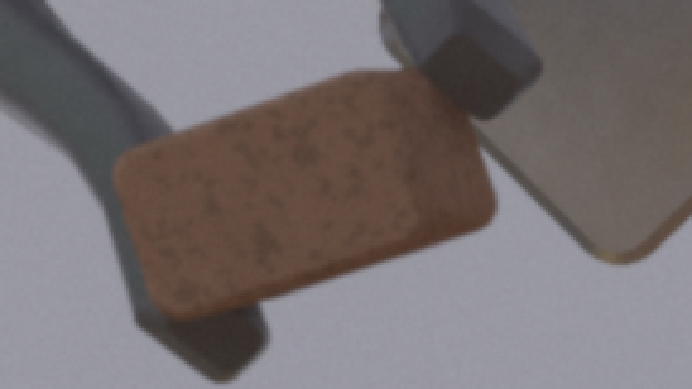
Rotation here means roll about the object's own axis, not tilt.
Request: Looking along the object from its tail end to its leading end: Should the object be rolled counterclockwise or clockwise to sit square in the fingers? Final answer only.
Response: clockwise
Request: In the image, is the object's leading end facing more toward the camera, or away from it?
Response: toward
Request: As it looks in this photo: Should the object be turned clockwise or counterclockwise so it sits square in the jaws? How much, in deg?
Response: 25° counterclockwise
